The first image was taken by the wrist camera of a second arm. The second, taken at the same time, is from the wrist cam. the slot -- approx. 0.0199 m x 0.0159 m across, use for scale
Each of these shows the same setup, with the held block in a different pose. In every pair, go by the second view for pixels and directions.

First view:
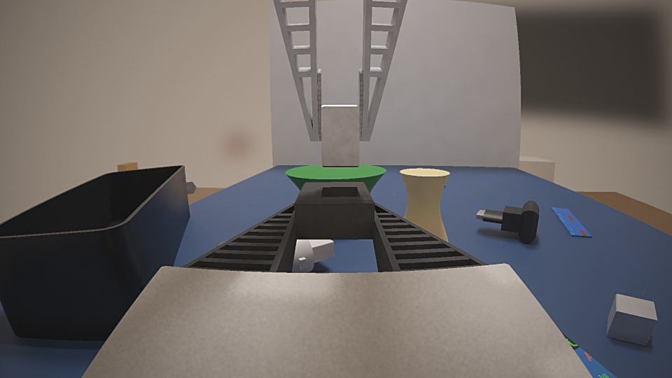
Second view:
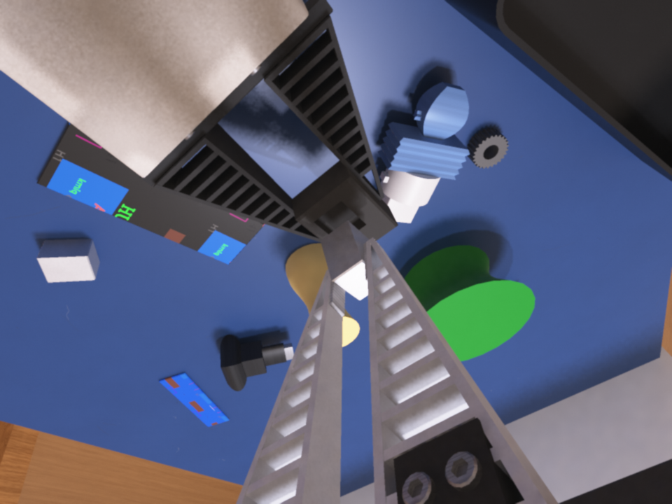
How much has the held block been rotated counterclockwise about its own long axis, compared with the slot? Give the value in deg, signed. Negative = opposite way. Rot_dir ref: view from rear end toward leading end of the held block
0

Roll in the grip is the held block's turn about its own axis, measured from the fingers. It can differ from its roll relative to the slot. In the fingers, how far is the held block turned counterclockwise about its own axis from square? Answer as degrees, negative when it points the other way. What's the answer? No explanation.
0

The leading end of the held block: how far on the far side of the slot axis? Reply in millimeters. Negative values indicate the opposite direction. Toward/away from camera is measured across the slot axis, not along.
0.0

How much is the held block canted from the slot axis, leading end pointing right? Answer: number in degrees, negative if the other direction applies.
0

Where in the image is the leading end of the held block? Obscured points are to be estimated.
(346, 240)

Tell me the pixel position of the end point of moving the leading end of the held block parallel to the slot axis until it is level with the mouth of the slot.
(340, 223)

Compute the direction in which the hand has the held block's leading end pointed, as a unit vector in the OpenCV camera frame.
[-0.21, -0.68, 0.70]

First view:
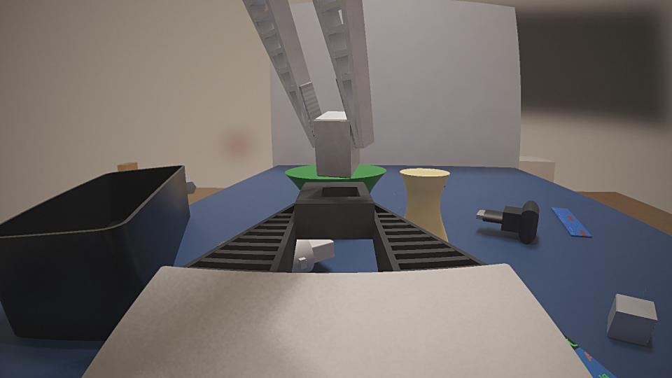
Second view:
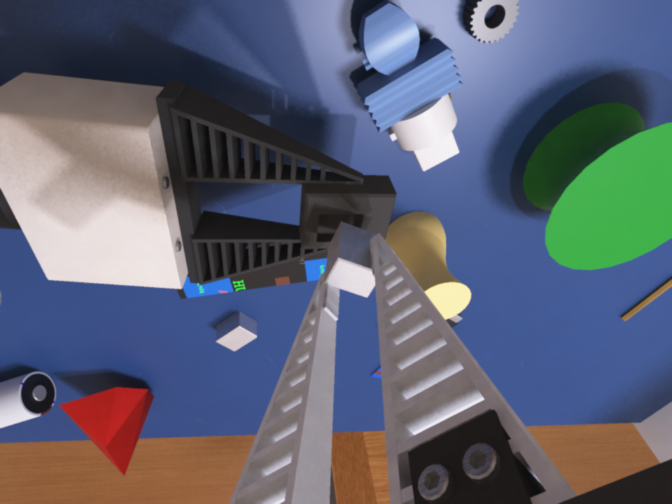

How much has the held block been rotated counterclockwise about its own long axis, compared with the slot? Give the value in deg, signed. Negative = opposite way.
-16

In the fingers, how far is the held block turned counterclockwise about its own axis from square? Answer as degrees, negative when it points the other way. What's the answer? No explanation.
28

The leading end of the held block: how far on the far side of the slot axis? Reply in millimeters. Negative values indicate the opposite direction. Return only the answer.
1.5

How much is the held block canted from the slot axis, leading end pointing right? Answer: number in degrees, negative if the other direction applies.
11

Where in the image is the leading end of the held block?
(354, 240)

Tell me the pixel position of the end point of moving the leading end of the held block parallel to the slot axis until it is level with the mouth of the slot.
(351, 227)

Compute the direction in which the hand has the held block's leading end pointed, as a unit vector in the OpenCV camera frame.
[0.06, -0.64, 0.77]

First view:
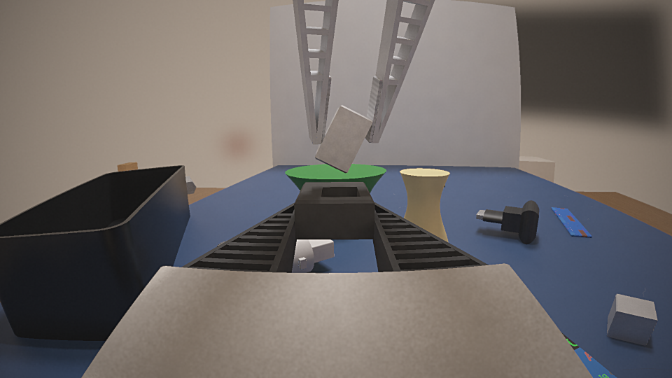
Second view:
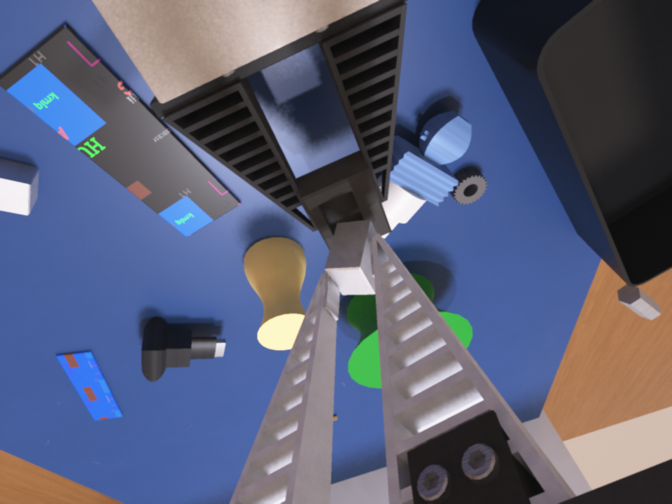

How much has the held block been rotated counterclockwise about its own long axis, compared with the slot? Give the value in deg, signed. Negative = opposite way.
2

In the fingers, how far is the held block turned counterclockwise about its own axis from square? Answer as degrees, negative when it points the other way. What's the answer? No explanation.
-17

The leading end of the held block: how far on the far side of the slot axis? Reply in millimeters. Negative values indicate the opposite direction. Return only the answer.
4.6

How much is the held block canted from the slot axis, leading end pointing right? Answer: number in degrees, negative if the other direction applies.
27

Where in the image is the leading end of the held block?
(361, 234)

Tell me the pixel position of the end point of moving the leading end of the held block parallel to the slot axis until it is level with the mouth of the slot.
(354, 217)

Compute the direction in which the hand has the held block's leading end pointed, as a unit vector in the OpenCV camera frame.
[0.22, -0.80, 0.57]

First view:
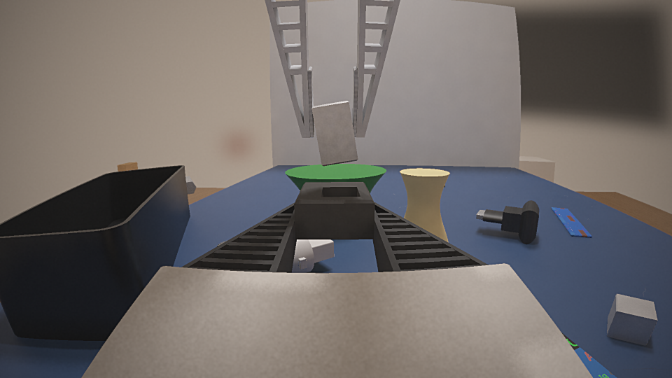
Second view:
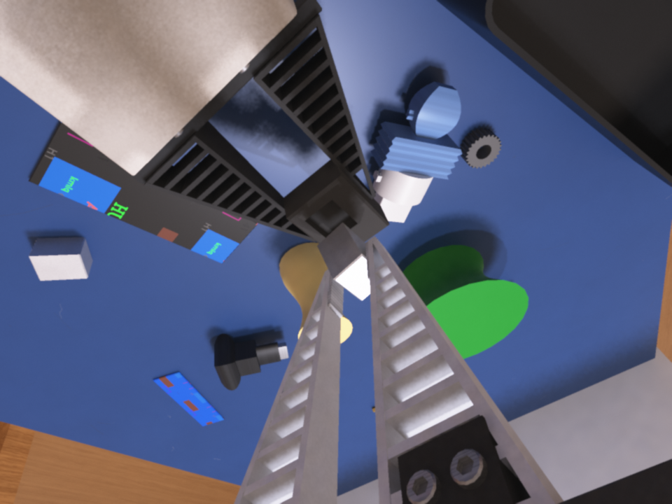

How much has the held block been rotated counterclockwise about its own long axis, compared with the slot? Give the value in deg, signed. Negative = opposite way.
0

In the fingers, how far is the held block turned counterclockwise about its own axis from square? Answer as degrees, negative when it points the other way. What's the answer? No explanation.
0

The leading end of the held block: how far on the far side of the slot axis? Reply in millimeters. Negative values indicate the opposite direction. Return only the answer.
2.7

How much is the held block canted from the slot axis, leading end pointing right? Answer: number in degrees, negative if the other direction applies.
-7

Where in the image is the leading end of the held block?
(342, 244)

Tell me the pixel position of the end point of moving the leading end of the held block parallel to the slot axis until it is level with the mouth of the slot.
(336, 225)

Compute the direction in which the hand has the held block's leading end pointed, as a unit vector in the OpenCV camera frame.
[-0.30, -0.56, 0.78]

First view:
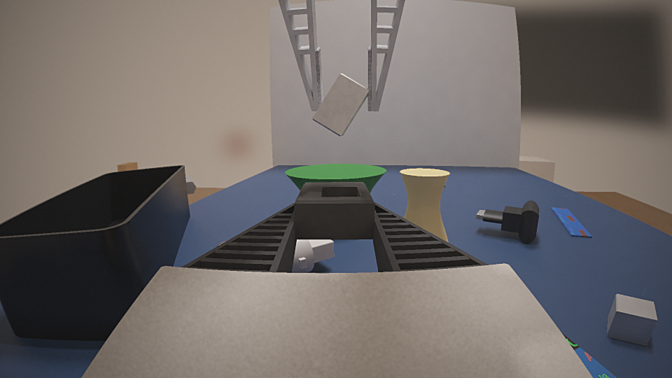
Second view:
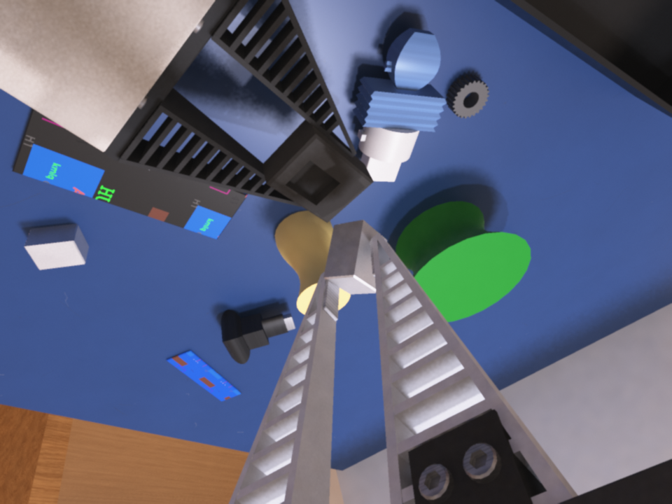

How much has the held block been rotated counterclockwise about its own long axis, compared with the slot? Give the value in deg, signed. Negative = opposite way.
-5

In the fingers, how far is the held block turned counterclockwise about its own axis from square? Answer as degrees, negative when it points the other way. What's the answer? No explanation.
1

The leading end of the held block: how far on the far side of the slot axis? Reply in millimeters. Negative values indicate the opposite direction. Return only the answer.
11.8

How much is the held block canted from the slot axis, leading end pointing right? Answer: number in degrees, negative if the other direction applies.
29

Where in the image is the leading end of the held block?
(361, 231)

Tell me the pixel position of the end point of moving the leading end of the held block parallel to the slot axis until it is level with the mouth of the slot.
(344, 193)

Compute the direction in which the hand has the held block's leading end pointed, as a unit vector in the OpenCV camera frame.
[0.18, -0.91, 0.38]

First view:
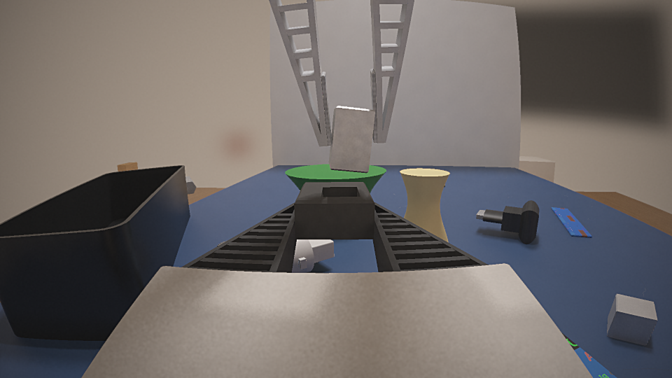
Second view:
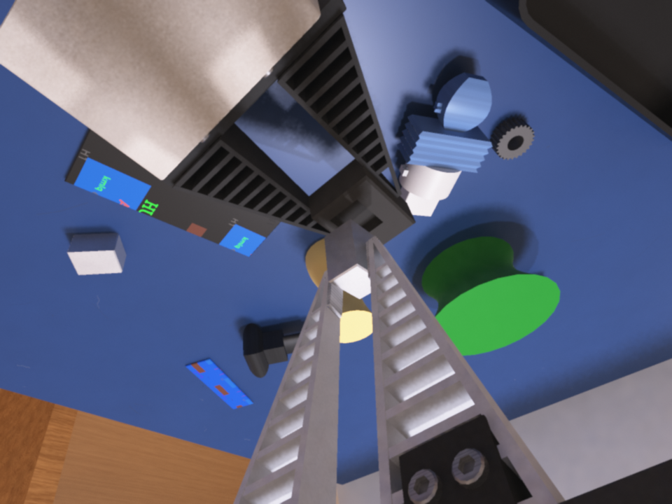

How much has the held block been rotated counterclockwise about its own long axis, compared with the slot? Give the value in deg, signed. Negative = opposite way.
3

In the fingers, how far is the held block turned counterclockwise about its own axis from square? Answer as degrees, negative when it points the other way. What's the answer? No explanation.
6

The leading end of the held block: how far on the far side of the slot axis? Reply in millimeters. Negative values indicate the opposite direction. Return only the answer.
-2.1

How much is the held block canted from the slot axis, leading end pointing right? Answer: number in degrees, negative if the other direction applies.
5

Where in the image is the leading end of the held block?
(351, 237)

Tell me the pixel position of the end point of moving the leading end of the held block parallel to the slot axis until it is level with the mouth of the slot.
(347, 220)

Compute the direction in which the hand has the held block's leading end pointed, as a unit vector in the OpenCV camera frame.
[-0.08, -0.76, 0.64]
